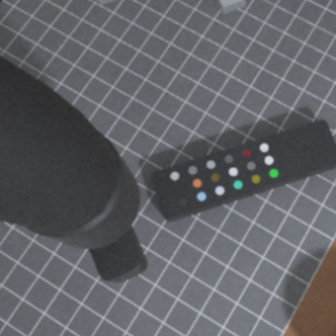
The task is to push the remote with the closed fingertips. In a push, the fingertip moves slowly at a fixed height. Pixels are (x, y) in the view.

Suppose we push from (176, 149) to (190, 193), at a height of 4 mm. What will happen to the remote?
It slides, and turns counterclockwise by about 20° (seen from above).

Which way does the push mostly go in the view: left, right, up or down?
down
